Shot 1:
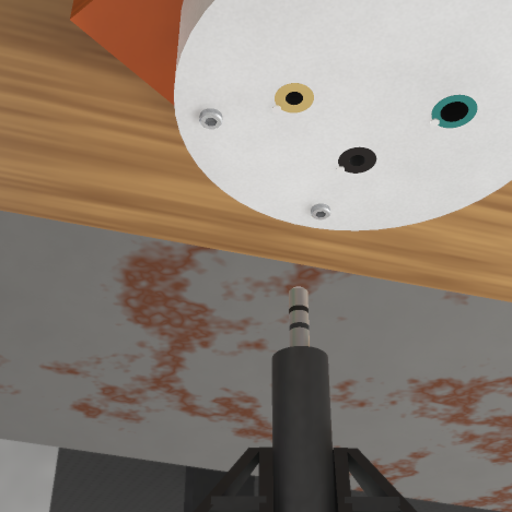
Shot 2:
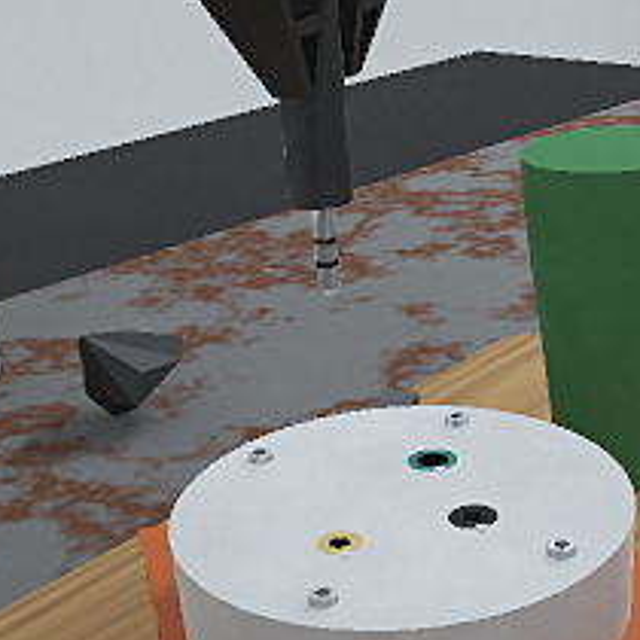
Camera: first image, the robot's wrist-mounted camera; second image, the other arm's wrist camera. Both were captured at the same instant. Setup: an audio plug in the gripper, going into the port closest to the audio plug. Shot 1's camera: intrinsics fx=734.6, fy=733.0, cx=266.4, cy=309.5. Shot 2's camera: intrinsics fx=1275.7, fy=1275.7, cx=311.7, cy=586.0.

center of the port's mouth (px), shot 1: (294, 98)
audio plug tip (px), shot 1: (298, 290)
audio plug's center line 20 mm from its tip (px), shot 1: (300, 390)
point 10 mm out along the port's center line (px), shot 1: (295, 133)
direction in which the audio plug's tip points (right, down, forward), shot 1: [0.00, -0.86, 0.51]
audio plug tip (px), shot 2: (330, 291)
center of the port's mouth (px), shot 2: (339, 542)
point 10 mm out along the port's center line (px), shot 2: (334, 492)
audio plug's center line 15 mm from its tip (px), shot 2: (321, 194)
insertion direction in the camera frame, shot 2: [0.10, 0.85, 0.52]
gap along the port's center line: 46 mm
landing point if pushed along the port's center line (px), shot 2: (353, 545)
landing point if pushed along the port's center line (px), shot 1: (293, 108)
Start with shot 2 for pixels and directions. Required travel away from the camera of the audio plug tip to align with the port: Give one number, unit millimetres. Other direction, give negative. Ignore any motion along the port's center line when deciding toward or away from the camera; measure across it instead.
1
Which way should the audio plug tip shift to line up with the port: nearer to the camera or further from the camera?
further
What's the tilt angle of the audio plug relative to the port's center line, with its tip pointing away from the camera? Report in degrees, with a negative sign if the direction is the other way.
0.0
